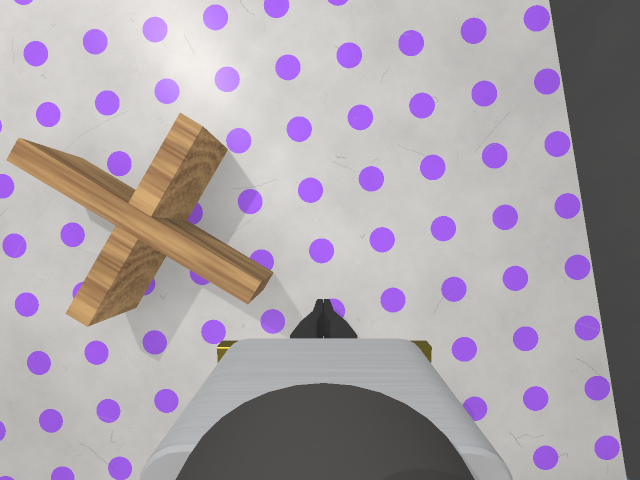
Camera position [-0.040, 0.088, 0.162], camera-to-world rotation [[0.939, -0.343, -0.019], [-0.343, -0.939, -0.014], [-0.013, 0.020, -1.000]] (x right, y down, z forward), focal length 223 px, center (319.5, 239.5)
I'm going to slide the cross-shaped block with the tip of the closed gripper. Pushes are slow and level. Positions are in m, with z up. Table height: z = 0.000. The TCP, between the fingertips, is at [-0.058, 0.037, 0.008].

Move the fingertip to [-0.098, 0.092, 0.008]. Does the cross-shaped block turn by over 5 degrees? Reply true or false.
false
